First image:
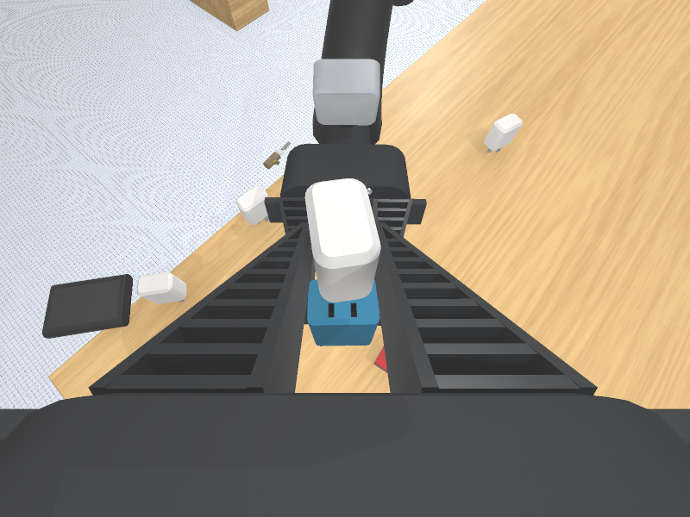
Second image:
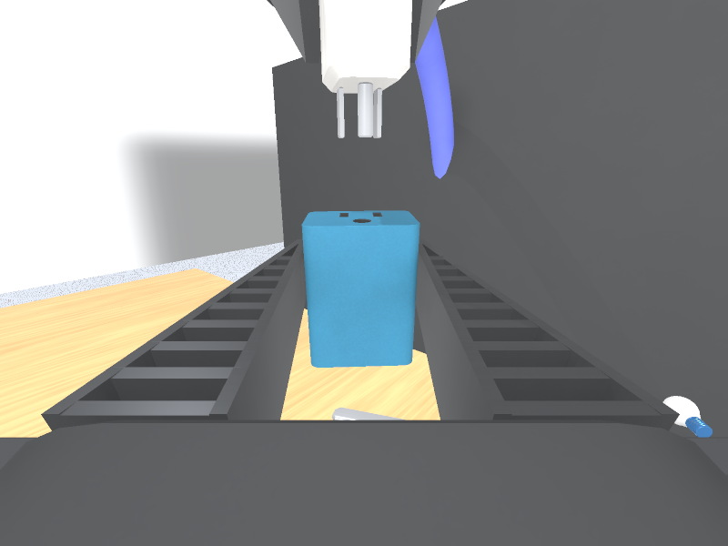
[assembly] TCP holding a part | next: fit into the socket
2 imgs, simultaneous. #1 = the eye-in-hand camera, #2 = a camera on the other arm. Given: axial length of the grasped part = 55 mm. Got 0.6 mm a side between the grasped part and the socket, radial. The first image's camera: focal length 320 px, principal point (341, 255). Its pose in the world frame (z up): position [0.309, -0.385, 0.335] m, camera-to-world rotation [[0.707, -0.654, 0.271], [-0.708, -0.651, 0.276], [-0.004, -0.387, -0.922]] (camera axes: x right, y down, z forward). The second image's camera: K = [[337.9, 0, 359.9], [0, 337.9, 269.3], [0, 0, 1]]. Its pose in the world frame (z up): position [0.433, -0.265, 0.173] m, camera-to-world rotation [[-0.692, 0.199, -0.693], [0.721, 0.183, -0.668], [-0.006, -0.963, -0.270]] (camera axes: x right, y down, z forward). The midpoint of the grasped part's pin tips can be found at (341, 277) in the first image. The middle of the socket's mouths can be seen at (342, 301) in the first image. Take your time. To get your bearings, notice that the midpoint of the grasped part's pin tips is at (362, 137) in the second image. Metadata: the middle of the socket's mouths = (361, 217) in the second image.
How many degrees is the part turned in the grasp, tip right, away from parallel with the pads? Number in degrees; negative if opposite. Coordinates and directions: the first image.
0.0
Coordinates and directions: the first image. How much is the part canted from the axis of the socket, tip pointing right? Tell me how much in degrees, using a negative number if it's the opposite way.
0.0
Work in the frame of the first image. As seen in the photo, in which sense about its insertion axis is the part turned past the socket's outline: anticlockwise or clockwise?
anticlockwise
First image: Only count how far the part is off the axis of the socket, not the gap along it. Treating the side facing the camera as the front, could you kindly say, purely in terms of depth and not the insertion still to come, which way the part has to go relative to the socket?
Toward the front
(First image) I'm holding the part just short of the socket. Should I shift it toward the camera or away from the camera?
I should shift it toward the camera.
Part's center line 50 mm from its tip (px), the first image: (341, 222)
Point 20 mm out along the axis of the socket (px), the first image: (342, 288)
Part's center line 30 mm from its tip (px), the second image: (361, 31)
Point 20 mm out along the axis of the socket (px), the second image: (361, 160)
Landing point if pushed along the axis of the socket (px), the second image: (362, 219)
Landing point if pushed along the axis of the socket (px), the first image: (341, 296)
